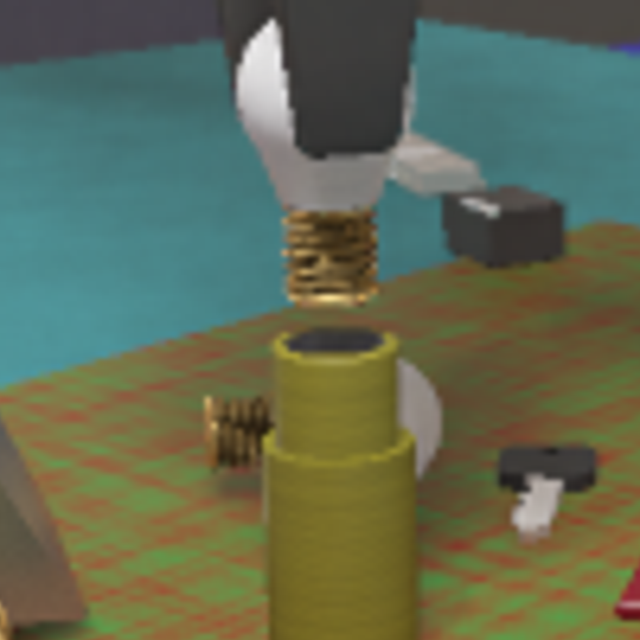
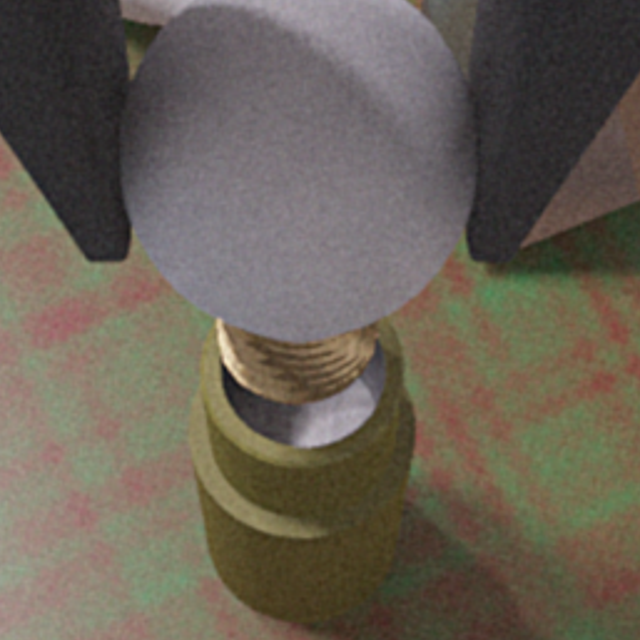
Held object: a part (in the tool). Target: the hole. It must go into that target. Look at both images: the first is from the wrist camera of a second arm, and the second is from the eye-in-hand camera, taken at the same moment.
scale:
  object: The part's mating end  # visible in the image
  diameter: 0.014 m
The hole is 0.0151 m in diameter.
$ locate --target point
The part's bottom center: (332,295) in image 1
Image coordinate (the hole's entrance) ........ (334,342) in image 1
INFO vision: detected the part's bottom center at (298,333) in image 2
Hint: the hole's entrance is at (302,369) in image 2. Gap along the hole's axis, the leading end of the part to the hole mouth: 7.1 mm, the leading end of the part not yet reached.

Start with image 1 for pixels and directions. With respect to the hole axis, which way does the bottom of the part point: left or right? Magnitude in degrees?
0°
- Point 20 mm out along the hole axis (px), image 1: (330,207)
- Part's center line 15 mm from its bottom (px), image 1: (329,193)
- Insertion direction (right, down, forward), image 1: [0.01, 0.96, 0.27]
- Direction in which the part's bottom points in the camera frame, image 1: [0.01, 0.96, 0.27]
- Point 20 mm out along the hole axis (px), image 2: (303,269)
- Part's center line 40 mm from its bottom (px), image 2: (298,72)
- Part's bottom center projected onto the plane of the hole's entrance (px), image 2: (298,366)
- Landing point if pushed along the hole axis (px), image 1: (334,342)
